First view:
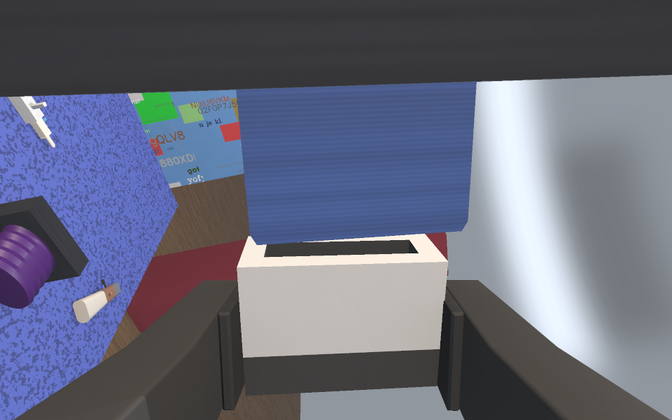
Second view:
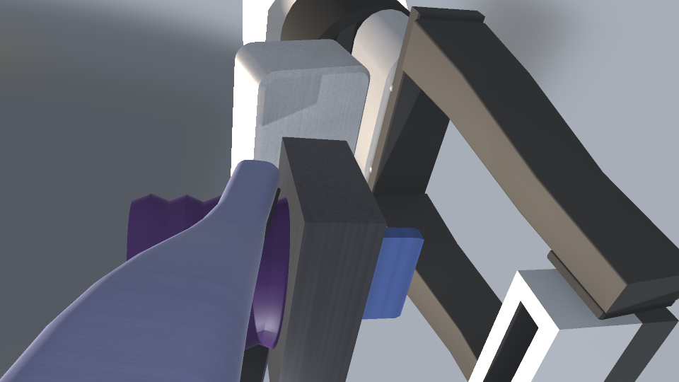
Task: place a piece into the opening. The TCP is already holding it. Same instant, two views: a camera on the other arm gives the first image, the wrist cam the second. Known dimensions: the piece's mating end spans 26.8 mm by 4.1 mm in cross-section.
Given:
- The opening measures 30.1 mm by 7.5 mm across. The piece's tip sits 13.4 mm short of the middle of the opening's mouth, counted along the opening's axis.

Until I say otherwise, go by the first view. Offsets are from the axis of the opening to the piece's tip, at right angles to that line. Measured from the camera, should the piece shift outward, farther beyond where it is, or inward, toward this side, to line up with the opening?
Outward
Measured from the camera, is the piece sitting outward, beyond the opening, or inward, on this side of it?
Inward
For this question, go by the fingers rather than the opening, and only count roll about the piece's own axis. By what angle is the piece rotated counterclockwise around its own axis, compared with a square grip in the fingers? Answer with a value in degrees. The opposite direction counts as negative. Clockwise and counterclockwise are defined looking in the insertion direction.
0
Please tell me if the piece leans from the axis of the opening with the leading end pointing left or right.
Right
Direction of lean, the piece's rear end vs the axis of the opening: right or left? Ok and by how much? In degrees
2 degrees left
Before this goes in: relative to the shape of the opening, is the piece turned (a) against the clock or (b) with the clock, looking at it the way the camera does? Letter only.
a
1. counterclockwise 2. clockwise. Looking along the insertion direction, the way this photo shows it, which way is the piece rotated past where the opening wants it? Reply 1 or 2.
1
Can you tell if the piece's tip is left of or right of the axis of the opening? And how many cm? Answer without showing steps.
0.29 cm right
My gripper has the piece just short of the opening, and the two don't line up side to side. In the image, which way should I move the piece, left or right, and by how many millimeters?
Left, 2.9 mm
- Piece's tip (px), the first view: [359, 232]
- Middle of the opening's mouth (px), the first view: [340, 248]
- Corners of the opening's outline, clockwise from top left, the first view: [267, 243], [409, 239], [418, 253], [263, 257]
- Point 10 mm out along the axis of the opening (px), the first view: [341, 200]
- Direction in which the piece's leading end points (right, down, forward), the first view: [0.03, 0.96, 0.29]
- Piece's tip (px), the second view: [409, 274]
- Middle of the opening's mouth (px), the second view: [506, 361]
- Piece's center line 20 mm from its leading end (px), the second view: [334, 275]
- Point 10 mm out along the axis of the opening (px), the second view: [464, 365]
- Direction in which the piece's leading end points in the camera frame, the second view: [0.96, 0.03, 0.27]
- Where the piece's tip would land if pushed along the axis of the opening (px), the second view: [456, 272]
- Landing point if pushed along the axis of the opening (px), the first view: [357, 325]
